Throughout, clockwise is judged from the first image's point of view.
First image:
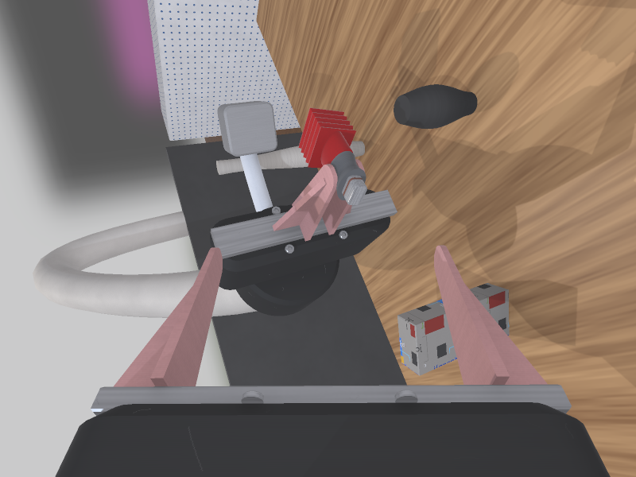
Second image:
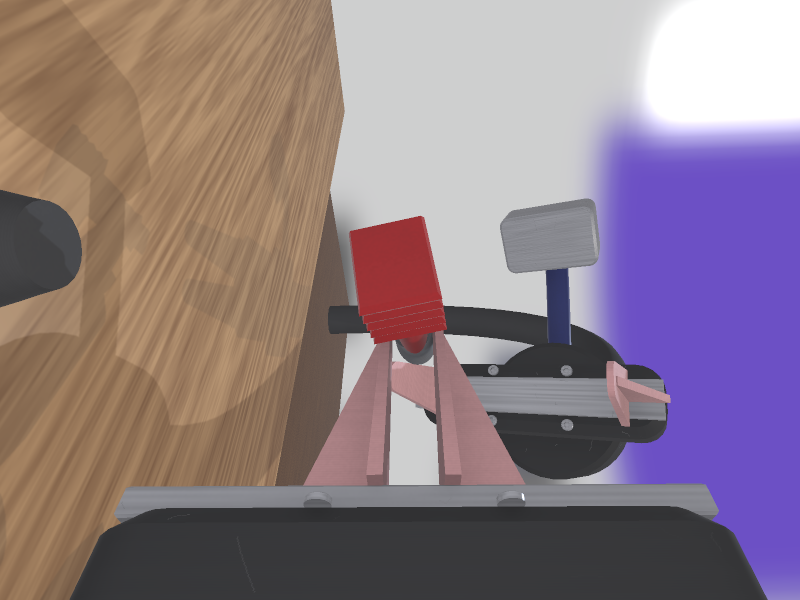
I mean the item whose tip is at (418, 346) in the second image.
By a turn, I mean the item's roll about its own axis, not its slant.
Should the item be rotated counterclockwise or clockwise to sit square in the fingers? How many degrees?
Counterclockwise, 9°
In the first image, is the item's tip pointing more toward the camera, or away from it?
Toward
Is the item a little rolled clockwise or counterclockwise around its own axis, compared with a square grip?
Clockwise
